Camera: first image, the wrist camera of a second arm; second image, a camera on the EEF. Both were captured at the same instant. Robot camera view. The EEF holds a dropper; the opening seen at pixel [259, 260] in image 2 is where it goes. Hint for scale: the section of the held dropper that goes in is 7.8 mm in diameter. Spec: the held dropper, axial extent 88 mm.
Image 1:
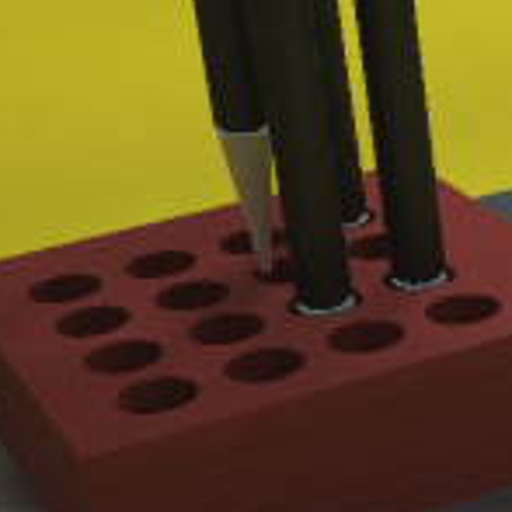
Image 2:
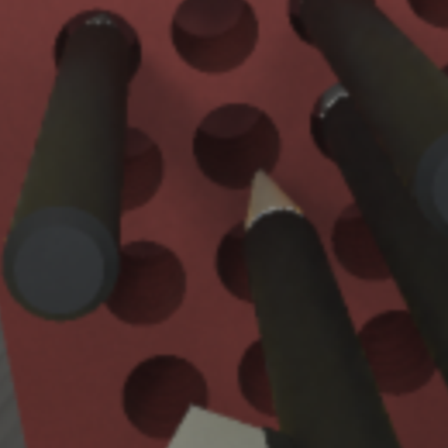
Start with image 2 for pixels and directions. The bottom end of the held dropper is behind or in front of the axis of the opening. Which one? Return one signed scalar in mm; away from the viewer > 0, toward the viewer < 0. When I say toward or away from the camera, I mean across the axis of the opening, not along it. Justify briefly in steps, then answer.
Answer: Image 2: tip at (260, 177), opening at (259, 260)
Image 1: tip at (267, 269), opening at (192, 295)
Let g be the gap along the axis, d the offset away from image 2's camera, and s the offset to the right in image 2
s ≈ 2.8 mm
In image 2 it looks -9.2 mm out along the axis: 0.38 g + 0.92 d - 0.02 s = -9.2
In image 1 it looks 2.0 mm out along the axis: 0.93 g - 0.12 d - 0.36 s = 2.0
Solving: g = 1.9 mm, d = -10.7 mm
Answer: -10.7

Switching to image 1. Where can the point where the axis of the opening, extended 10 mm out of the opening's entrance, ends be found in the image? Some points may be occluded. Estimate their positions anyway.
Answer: (180, 230)

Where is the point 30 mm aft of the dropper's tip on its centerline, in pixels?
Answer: (234, 69)

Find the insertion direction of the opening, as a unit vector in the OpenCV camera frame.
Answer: [0.05, 0.88, 0.46]

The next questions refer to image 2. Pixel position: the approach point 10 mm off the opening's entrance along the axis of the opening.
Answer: (267, 295)

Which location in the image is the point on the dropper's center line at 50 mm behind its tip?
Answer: (320, 377)

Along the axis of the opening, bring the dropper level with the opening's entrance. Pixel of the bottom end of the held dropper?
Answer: (259, 172)

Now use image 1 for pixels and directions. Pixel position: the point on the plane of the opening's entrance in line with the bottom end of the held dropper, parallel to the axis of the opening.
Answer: (269, 281)

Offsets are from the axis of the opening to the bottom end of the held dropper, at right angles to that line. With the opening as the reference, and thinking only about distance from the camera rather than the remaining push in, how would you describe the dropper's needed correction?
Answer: Closer to the camera

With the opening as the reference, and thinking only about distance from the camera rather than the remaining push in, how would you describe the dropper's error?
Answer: Further from the camera than the target
